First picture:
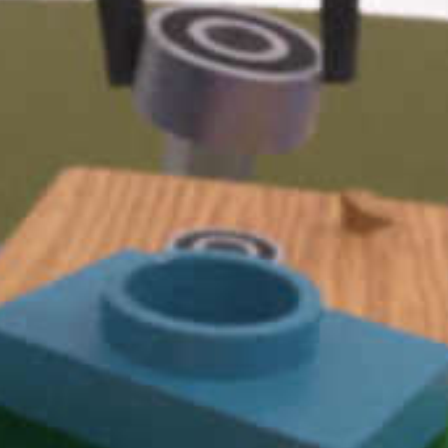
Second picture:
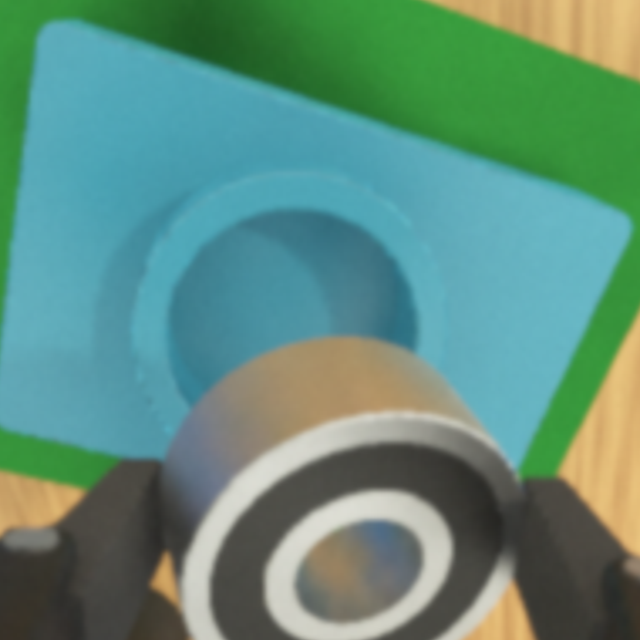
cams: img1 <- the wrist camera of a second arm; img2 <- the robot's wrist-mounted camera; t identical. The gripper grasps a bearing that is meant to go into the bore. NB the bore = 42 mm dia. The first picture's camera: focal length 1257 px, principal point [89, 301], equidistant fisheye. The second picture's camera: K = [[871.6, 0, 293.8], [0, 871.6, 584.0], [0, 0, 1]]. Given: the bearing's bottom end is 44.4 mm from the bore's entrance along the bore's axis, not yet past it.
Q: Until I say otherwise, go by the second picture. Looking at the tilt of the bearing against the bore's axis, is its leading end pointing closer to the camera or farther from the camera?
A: closer
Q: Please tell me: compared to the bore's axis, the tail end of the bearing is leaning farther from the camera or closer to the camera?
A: farther
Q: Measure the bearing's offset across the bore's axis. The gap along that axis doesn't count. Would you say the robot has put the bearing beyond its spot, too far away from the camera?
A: Yes
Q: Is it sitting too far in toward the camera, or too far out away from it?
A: Too far out away from it
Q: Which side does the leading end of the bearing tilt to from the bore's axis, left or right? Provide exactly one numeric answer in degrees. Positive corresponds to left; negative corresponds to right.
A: +8
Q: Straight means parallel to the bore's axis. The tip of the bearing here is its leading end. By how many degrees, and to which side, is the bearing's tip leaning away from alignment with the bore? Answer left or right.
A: 8 degrees, left
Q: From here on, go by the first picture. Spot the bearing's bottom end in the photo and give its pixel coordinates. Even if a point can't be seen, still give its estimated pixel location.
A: [222, 109]
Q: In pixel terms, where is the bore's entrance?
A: [212, 288]
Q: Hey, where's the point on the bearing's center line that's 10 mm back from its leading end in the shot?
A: [231, 68]
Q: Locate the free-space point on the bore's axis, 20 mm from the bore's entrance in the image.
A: [219, 208]
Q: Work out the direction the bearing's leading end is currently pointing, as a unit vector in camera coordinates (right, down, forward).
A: [-0.16, 0.82, 0.55]
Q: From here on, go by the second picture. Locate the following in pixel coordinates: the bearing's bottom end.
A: [318, 487]
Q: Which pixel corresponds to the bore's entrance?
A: [292, 344]
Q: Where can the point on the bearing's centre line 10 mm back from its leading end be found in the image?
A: [341, 534]
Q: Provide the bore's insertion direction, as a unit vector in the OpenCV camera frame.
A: [-0.08, -0.55, 0.83]
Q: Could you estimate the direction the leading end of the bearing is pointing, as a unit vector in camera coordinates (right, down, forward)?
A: [-0.25, -0.65, 0.72]
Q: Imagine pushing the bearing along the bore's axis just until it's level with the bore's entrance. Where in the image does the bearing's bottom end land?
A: [291, 366]
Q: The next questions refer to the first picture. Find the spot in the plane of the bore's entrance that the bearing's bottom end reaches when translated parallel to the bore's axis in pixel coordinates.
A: [208, 294]
